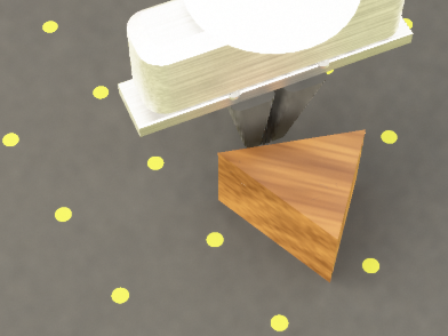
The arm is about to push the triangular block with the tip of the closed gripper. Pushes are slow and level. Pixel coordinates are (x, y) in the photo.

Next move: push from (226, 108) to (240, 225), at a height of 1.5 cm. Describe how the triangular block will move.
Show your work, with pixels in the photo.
In the photo, it goes mostly down.
The center of mass is at (304, 196).
The push's line passes left of the center of mass.
Pushing down, left of the center of mass, turns it counterclockwise.
Answer: It slides, and turns counterclockwise by about 50° (seen from above).
